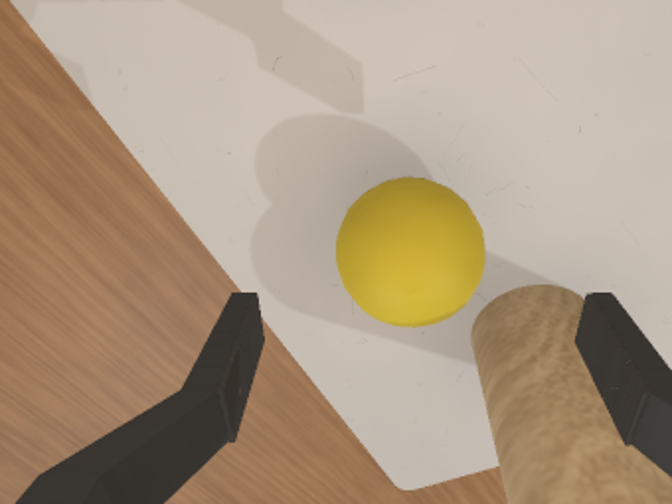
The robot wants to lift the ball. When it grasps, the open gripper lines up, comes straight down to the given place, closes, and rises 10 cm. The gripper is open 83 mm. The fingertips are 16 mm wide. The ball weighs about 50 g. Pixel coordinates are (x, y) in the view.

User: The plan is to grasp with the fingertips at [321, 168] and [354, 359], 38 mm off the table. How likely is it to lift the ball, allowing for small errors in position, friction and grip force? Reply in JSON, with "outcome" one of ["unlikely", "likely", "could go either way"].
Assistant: {"outcome": "unlikely"}
